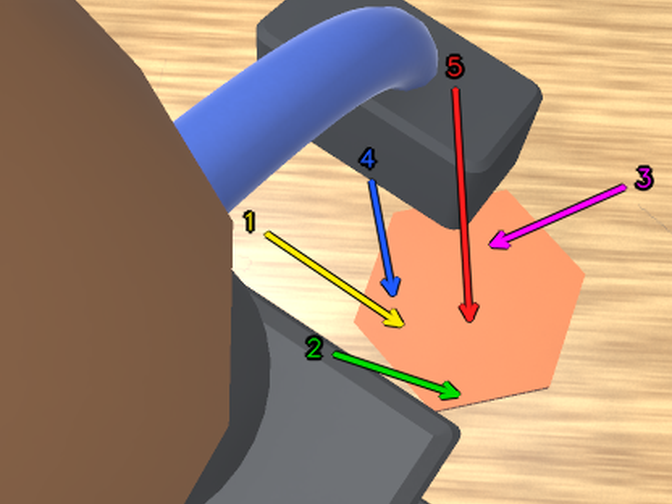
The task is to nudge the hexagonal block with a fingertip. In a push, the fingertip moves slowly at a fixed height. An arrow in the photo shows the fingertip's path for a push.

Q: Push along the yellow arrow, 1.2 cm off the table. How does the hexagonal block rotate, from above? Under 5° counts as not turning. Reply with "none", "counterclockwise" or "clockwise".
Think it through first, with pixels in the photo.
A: The push goes from [267, 234] to [400, 324].
In the photo, it goes mostly right.
The center of mass is at [471, 301].
The push's line passes below the center of mass.
Pushing right, below the center of mass, turns it counterclockwise.
Answer: counterclockwise
